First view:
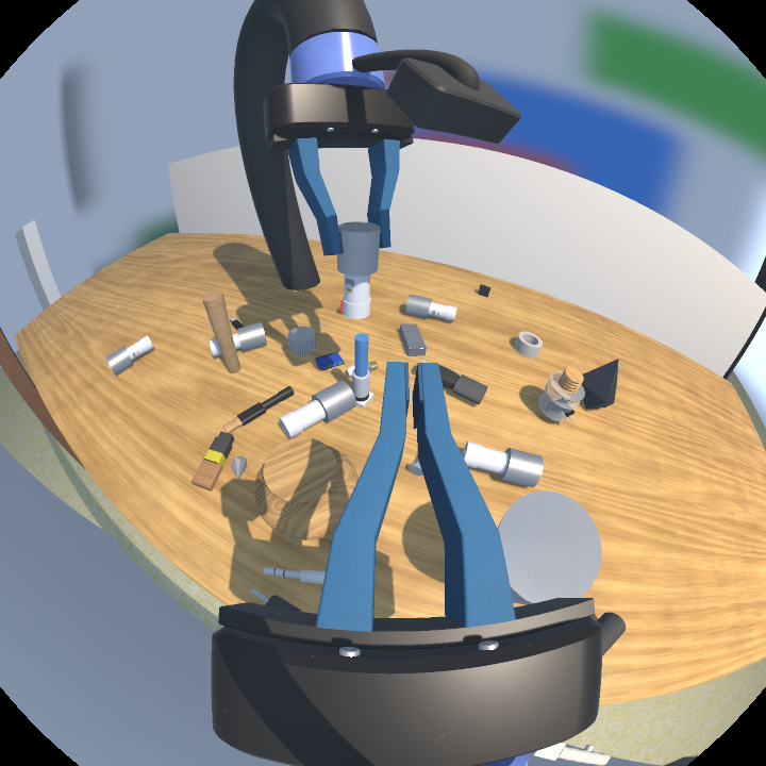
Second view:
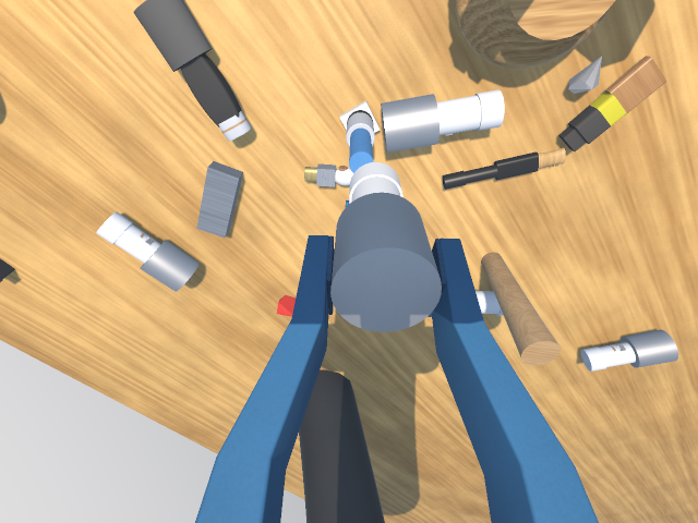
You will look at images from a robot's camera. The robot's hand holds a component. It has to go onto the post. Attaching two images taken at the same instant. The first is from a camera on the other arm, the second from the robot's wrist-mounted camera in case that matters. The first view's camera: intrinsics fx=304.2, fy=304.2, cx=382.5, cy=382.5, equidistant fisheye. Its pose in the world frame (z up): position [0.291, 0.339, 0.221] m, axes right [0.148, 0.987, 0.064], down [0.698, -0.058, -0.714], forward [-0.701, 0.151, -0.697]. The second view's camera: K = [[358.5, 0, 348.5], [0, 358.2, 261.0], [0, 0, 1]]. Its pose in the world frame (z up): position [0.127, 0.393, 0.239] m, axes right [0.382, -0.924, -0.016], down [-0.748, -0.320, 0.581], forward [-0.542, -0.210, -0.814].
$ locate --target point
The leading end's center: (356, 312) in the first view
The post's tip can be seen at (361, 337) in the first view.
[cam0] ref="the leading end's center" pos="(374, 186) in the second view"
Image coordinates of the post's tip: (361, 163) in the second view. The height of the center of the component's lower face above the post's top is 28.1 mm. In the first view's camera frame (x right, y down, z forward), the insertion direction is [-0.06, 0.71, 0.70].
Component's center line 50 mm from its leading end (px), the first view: (357, 257)
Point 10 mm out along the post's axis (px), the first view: (362, 328)
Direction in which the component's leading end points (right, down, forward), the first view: [-0.06, 0.71, 0.70]
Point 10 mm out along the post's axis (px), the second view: (361, 171)
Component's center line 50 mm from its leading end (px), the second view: (380, 245)
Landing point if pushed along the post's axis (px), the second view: (372, 164)
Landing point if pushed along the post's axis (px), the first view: (356, 338)
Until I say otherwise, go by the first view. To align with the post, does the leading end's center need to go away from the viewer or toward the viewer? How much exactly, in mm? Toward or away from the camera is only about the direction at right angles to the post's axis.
Away, 2.6 mm
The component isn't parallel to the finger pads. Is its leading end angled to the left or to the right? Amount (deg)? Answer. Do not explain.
0.0°
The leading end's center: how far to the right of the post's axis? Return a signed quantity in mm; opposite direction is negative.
-5.1
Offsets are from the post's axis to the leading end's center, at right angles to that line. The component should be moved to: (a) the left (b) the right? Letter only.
b
